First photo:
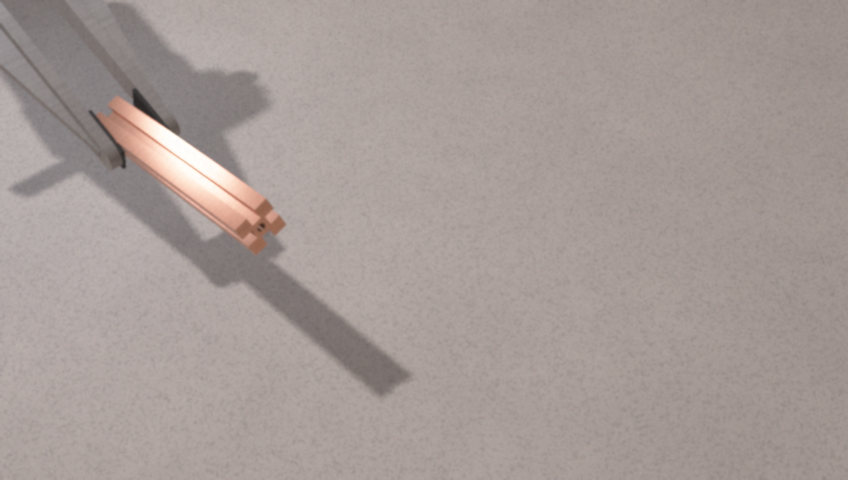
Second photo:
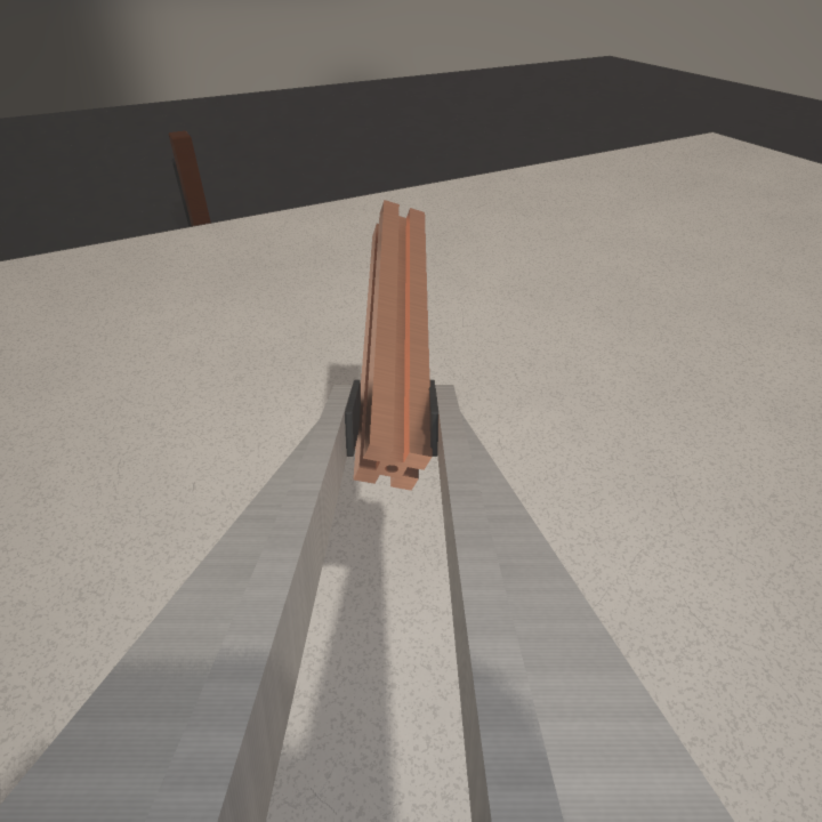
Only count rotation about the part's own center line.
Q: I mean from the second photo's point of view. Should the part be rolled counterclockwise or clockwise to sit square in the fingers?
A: Counterclockwise
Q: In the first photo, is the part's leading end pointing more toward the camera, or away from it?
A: Toward
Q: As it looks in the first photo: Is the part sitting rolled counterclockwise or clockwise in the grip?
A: Counterclockwise
